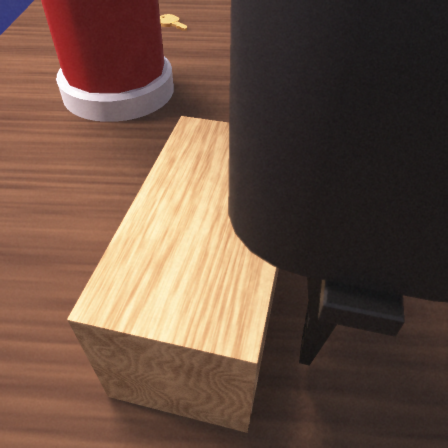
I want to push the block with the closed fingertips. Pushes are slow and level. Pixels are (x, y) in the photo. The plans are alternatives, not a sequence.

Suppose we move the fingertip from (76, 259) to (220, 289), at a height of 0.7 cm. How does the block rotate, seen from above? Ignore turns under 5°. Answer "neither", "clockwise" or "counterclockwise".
neither

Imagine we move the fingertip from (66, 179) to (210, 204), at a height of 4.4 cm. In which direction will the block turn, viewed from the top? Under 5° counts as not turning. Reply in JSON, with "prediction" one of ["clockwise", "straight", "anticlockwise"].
{"prediction": "clockwise"}

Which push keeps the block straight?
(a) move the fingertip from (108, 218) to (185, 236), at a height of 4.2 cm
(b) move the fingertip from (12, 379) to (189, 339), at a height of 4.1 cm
(a)

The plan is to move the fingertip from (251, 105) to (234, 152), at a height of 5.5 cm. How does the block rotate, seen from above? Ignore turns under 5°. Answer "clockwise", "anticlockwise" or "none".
none

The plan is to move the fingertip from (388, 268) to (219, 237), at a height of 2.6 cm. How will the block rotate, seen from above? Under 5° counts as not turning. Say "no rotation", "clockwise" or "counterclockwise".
counterclockwise

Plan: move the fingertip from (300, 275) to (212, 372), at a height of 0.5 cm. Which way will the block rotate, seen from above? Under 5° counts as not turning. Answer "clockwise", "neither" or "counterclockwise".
clockwise

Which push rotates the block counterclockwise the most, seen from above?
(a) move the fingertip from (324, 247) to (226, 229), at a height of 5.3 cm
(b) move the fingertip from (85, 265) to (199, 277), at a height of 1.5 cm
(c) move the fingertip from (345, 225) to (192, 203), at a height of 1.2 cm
(c)
